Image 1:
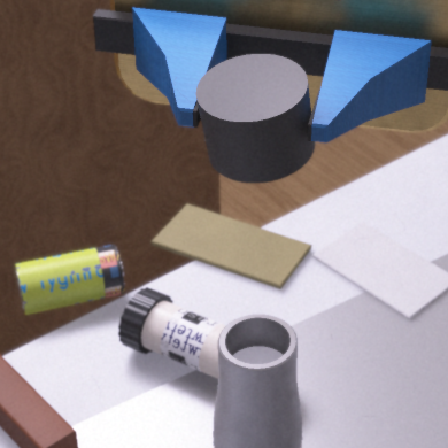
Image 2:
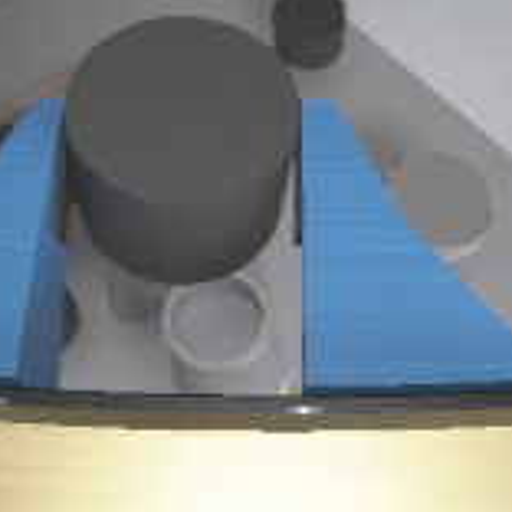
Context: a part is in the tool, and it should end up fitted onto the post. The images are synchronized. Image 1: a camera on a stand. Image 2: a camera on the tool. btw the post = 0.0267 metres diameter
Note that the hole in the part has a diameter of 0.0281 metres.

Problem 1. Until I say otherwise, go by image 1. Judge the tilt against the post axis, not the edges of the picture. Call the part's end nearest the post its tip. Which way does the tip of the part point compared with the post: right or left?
Right
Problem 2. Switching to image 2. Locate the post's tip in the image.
[217, 317]
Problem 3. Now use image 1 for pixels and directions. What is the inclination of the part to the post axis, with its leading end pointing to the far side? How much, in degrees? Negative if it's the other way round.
5
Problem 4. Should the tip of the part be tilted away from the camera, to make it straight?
No
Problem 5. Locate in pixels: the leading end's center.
[261, 148]
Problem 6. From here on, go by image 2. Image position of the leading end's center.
[180, 193]
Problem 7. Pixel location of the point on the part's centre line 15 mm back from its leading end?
[181, 137]
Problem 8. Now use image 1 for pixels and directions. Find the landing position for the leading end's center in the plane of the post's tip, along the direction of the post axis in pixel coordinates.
[261, 331]
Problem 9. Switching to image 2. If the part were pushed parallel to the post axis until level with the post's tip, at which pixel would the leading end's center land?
[215, 335]
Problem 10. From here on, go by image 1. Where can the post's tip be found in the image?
[257, 340]
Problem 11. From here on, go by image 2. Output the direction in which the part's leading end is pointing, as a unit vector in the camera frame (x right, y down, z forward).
[-0.11, 0.60, 0.79]
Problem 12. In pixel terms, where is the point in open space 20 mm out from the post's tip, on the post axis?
[210, 288]
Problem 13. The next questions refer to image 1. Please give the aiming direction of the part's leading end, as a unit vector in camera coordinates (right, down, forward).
[0.06, 0.75, 0.66]
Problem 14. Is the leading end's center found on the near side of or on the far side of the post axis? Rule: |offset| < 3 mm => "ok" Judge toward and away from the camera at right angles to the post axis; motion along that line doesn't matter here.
Far side
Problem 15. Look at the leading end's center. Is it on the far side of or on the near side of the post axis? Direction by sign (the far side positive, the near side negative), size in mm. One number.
4.3
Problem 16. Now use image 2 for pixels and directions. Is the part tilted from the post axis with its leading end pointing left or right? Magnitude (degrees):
8 deg left
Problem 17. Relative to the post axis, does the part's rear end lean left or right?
Right
